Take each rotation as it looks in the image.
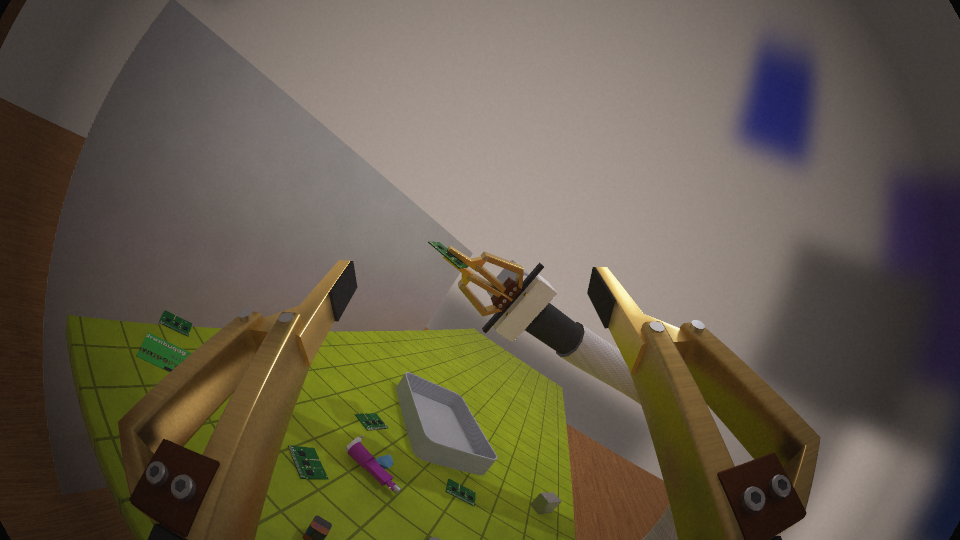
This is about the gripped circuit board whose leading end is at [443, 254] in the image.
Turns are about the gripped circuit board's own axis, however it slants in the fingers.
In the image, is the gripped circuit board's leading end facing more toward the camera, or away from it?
Toward
